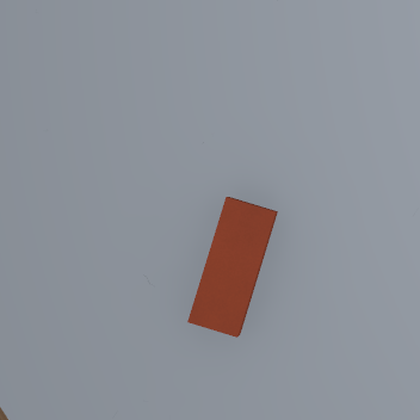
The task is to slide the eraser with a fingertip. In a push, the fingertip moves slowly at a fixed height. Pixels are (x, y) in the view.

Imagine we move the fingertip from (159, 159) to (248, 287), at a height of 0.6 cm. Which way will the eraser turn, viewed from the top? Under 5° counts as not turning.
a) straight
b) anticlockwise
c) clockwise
c
